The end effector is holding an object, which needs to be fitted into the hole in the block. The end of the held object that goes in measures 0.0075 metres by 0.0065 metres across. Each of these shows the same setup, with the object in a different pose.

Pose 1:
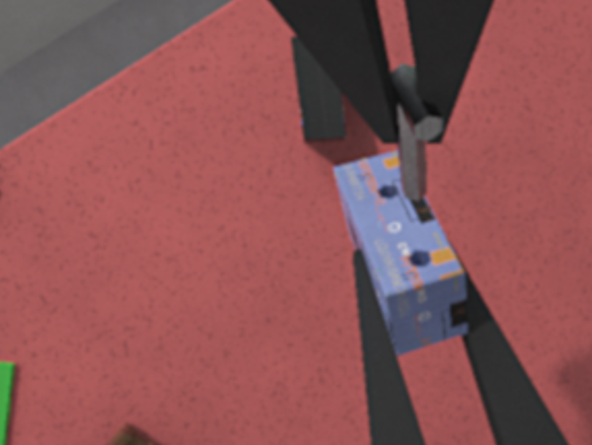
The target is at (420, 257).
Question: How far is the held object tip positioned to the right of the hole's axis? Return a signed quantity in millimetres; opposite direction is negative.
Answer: 0
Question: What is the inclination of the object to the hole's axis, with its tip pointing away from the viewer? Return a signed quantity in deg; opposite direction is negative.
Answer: +11
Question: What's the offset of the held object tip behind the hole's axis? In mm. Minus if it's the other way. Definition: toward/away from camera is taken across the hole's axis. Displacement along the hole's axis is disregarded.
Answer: -3

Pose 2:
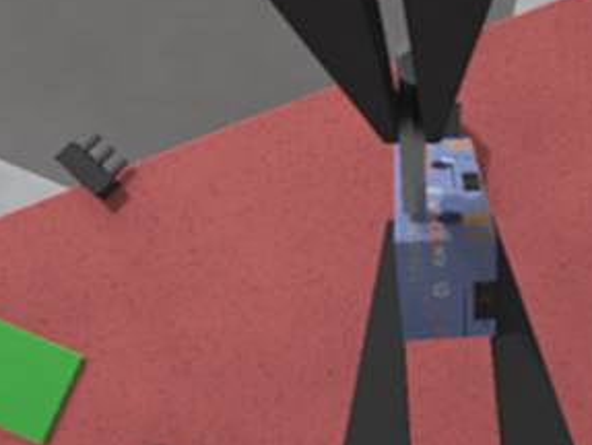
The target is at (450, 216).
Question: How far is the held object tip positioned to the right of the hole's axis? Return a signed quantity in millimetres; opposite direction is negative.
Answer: -10
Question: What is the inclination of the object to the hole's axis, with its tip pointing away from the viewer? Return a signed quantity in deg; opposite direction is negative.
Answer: -7
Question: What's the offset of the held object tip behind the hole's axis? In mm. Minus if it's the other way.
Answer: -1

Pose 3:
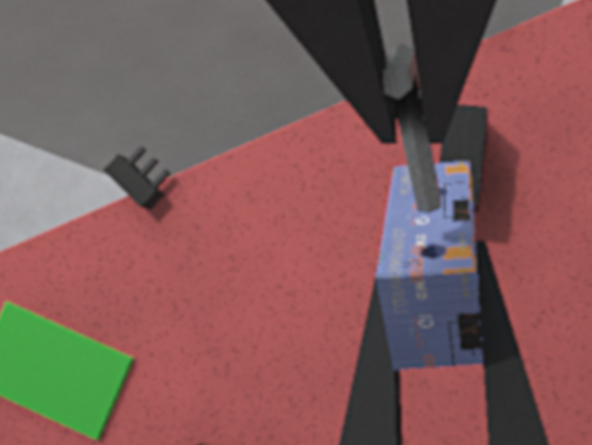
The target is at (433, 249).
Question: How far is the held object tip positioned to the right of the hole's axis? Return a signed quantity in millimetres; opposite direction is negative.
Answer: 0
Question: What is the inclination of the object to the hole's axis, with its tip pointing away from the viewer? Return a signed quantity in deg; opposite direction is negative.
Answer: -1
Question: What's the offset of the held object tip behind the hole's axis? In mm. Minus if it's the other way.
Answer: +5

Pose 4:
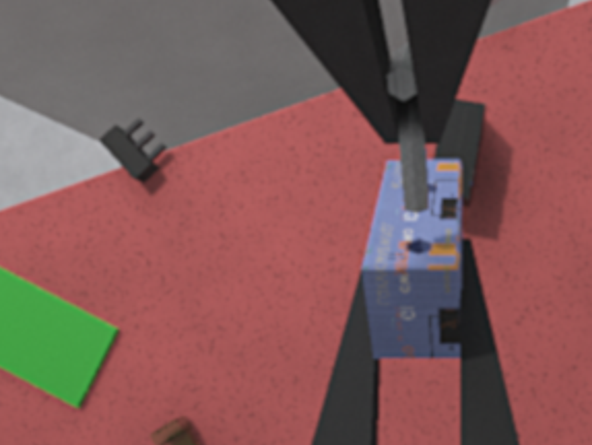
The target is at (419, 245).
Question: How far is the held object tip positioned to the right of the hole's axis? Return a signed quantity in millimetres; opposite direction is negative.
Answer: 0
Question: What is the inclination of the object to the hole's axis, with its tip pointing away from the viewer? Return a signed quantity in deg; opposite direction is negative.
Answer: 0
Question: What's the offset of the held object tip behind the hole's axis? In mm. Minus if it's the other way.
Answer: 0

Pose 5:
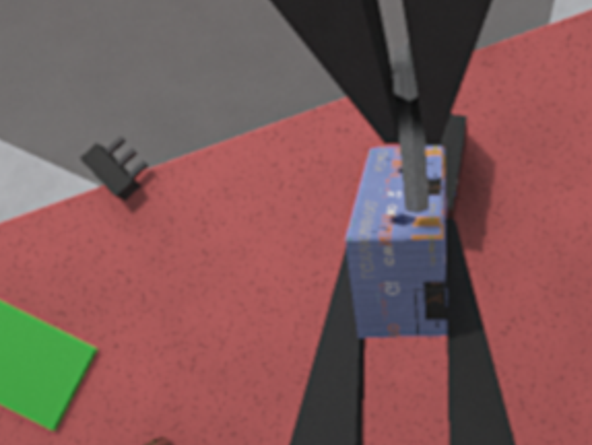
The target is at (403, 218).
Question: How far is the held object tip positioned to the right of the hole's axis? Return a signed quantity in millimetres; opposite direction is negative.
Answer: +4
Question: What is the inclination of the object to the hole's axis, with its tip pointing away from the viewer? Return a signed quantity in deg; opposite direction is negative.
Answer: +3
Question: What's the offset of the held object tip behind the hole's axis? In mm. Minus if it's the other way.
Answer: -4

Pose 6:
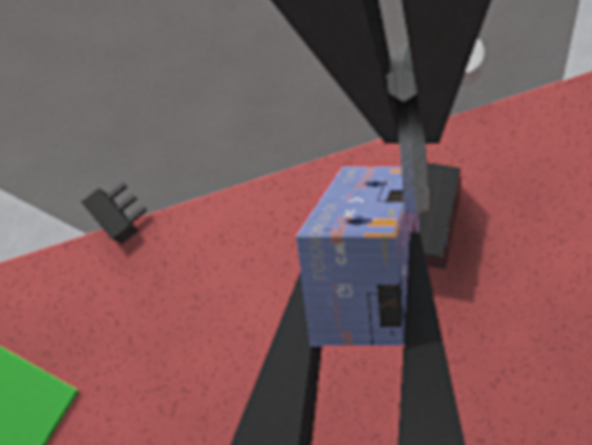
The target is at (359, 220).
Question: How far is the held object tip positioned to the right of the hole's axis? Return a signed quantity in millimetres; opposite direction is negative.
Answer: +16
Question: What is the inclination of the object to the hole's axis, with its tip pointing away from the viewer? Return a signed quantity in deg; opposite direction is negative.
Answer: +11

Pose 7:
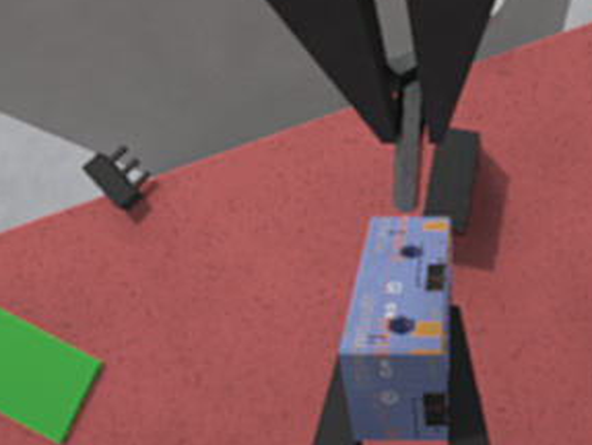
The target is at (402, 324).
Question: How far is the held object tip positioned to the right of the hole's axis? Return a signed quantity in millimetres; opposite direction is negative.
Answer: +3
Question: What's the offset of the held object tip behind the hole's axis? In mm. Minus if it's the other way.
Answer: +24

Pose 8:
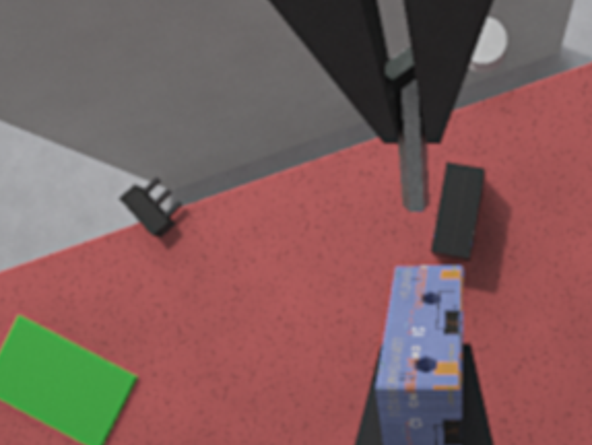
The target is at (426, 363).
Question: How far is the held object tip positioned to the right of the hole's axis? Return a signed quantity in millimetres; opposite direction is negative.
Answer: 0
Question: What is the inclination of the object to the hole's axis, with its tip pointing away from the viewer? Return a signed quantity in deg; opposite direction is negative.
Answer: +2
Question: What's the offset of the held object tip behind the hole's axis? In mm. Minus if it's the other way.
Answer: +4
